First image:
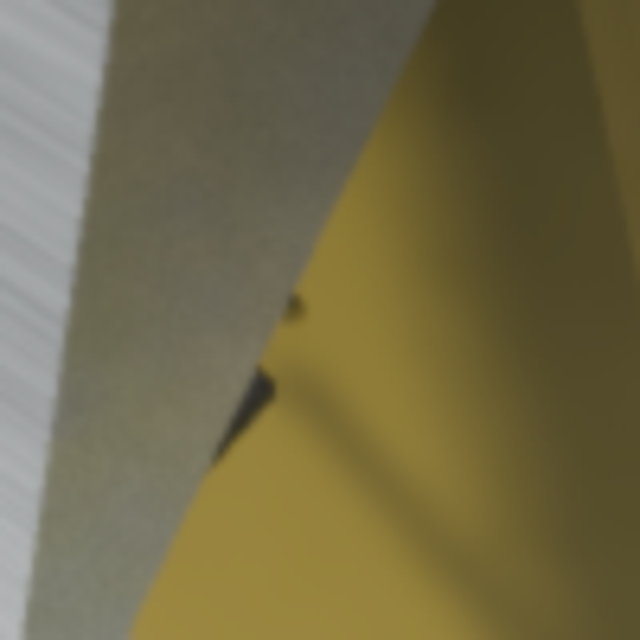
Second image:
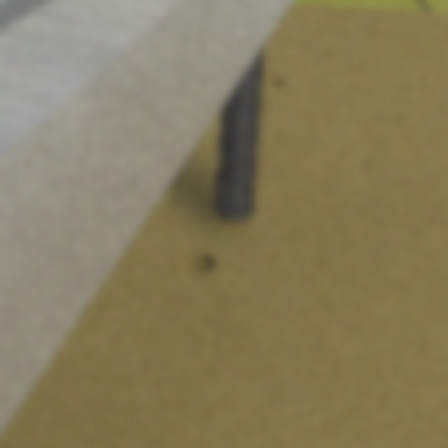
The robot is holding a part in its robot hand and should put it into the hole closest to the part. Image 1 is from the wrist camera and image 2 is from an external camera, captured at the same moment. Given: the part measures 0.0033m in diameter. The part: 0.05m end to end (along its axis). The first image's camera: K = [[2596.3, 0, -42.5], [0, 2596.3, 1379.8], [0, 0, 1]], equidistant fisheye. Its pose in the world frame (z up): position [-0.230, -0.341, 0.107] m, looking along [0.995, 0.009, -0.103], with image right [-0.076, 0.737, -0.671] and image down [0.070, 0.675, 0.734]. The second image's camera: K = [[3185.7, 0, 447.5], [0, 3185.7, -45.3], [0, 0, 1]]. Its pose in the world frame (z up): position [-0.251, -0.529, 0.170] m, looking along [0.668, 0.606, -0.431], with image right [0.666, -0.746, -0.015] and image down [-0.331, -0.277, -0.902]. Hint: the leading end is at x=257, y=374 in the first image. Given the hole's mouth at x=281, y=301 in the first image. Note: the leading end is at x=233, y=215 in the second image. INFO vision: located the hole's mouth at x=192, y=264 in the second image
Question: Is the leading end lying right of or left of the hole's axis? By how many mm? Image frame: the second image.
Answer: right, 4 mm
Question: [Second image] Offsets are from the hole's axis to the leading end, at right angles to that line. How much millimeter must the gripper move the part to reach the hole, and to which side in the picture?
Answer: 4 mm to the left
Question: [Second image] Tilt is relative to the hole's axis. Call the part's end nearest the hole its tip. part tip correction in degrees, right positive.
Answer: 6
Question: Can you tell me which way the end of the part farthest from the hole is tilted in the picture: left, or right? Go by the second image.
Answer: Right
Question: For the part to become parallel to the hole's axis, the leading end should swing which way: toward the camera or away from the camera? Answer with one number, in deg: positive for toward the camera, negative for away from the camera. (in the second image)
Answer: -8
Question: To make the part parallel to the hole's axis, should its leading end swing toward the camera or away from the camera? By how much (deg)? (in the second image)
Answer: away, 8°
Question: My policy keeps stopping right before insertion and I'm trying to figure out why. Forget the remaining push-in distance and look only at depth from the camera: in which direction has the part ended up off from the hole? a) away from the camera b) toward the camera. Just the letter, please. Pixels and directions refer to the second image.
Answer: a
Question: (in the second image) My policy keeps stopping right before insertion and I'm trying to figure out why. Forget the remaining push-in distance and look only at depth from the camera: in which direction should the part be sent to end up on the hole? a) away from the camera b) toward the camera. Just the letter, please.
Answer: b
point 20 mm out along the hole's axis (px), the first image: x=38, y=533
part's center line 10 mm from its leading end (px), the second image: x=241, y=99
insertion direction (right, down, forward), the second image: [0.02, 0.90, 0.43]
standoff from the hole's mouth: 2 mm
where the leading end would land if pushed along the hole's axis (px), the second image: x=234, y=232
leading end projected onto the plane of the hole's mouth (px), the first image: x=274, y=358
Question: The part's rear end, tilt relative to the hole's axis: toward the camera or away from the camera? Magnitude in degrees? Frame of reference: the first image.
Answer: Unclear from this view: probably between 5° toward and 24° away. A closer look or another angle would help.
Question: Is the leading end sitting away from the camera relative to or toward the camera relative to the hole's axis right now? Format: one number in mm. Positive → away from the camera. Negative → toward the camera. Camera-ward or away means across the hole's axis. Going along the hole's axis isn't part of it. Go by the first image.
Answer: 5
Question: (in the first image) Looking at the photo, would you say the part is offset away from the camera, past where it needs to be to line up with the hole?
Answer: Yes
